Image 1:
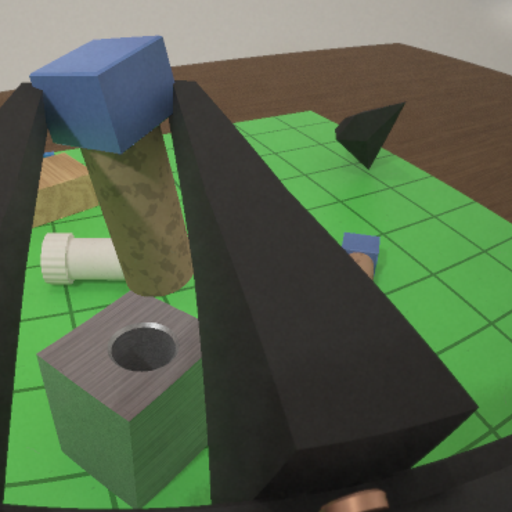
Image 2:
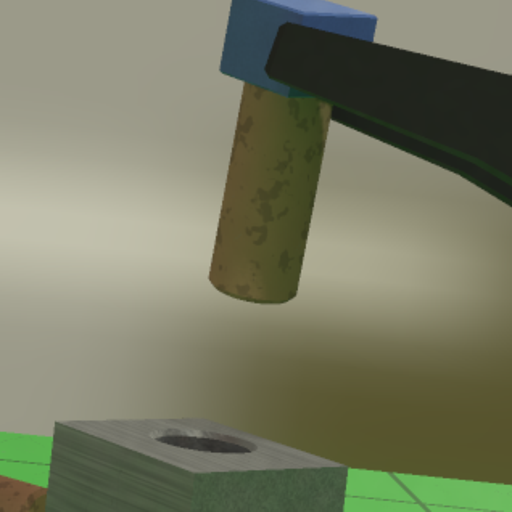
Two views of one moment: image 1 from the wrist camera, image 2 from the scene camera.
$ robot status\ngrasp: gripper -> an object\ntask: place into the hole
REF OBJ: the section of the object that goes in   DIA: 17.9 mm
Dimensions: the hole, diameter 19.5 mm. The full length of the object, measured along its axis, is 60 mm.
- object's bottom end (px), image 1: (160, 275)
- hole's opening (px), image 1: (143, 345)
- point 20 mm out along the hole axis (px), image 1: (139, 294)
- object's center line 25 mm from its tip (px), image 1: (137, 195)
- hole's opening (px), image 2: (203, 440)
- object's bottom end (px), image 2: (251, 291)
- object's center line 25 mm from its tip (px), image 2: (273, 172)
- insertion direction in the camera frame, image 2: [-0.11, 0.99, 0.00]
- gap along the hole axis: 30.2 mm
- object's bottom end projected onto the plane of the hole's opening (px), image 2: (234, 440)
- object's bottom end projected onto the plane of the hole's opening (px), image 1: (164, 357)

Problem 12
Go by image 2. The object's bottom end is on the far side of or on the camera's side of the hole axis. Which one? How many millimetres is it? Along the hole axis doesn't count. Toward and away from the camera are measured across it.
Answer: 5.4 mm to the far side

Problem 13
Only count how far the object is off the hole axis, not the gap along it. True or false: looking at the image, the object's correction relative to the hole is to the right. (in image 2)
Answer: False

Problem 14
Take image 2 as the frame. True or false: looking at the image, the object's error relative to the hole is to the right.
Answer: True

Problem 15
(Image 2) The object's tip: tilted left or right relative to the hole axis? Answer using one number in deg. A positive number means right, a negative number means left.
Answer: -4

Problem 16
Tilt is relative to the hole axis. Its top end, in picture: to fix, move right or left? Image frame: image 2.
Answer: left

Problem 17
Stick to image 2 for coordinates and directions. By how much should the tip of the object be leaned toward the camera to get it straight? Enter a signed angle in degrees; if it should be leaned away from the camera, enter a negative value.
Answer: 11°

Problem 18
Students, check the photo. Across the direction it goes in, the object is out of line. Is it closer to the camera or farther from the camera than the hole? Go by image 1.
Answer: Closer

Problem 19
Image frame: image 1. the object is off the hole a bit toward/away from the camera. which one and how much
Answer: toward, 5.7 mm
